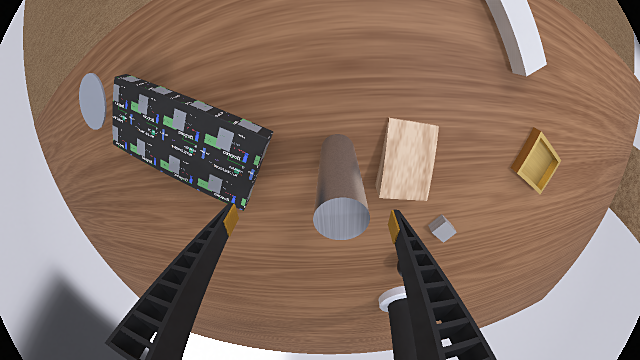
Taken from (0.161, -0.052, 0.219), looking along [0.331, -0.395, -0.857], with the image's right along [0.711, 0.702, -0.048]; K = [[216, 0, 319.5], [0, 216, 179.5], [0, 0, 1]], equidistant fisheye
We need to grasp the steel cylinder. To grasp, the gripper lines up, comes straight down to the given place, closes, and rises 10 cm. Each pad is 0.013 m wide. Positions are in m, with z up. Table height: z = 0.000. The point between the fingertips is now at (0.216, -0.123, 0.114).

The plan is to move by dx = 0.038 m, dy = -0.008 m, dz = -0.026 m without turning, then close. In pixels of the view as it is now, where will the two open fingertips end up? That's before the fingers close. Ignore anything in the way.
(279, 223) and (399, 226)

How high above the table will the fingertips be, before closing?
0.088 m

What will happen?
The fingers miss it, and close on air.
